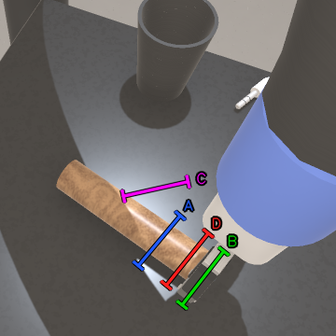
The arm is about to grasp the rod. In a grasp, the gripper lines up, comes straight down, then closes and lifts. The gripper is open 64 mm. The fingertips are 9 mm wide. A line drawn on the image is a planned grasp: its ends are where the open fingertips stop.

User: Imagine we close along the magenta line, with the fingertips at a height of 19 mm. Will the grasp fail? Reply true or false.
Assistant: true
